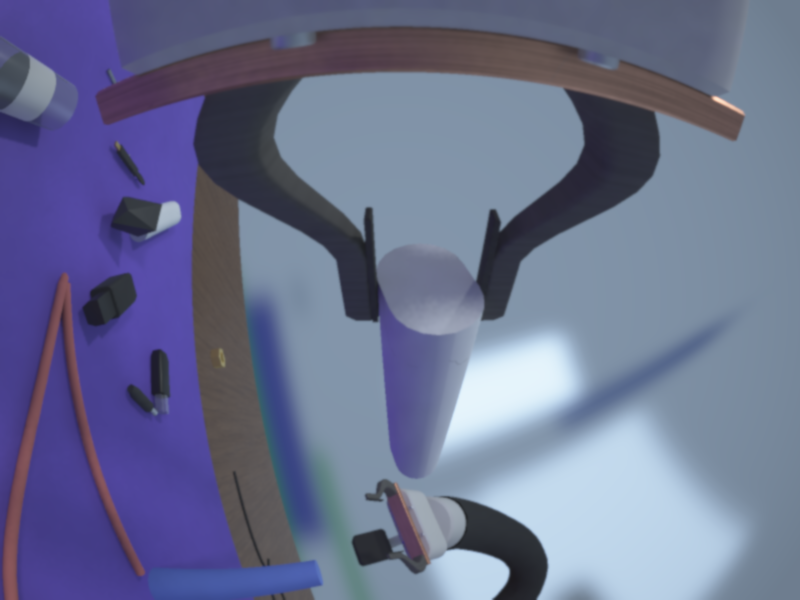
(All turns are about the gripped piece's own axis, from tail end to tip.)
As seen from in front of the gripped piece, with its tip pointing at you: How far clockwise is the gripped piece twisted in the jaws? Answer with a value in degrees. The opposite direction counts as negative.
18
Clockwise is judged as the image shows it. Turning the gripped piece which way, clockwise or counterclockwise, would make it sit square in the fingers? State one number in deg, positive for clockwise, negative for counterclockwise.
18
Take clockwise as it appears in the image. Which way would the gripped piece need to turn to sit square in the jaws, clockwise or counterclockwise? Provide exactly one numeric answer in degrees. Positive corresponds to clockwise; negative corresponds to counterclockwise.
18
